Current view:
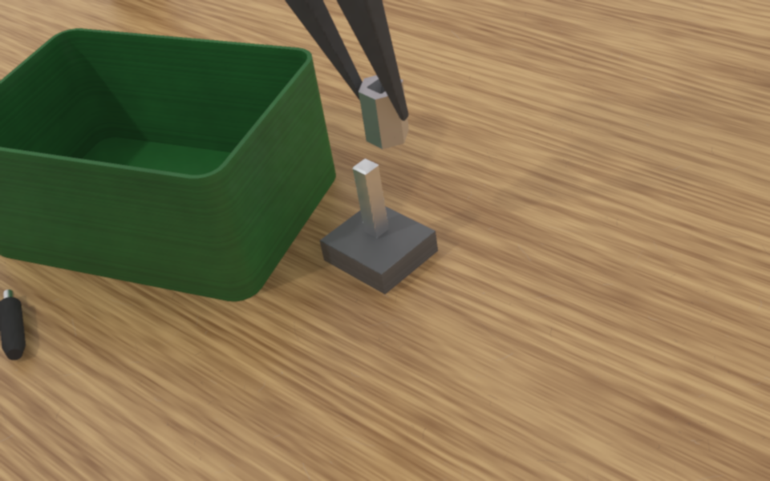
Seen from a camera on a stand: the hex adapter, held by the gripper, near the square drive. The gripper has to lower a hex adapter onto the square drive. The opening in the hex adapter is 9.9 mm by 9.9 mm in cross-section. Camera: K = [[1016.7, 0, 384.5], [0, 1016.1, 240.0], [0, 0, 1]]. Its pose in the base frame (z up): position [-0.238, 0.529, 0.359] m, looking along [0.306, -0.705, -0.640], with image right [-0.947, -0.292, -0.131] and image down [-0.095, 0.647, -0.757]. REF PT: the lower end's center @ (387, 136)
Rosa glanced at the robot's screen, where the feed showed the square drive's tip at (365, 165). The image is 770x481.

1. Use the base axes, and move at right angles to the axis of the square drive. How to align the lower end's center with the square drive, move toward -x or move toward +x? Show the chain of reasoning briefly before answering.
Move to the right ≈ -13.2 mm, along [-0.92, -0.39, 0.00]
Move further from the camera ≈ -4.7 mm, along [0.39, -0.92, 0.00]
x: -13.2 × -0.92 + -4.7 × 0.39 = 10.3 mm
Answer: +x
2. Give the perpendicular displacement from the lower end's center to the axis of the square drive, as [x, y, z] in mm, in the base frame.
[10.4, 9.5, 0.0]
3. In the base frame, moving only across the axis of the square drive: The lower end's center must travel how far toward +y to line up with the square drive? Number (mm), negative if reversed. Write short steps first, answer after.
Move to the right ≈ -13.2 mm, along [-0.92, -0.39, 0.00]
Move further from the camera ≈ -4.7 mm, along [0.39, -0.92, 0.00]
y: -13.2 × -0.39 + -4.7 × -0.92 = 9.5 mm
Answer: +9.5
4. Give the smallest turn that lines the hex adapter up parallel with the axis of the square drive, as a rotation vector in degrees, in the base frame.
[2, 2, 0]
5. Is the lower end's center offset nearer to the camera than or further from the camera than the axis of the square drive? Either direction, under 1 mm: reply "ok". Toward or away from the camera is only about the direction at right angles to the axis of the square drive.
Further
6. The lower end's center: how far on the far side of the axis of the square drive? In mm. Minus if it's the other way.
+4.7
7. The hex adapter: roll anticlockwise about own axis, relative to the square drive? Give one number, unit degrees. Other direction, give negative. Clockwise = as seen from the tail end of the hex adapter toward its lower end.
0
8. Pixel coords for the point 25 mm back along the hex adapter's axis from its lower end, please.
(381, 93)
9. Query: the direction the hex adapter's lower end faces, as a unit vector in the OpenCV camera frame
[0.11, 0.73, 0.67]
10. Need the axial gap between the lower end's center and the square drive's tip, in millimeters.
11.5 mm
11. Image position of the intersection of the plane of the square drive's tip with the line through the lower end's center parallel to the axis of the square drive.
(390, 155)
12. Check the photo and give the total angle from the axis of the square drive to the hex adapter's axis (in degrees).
3°
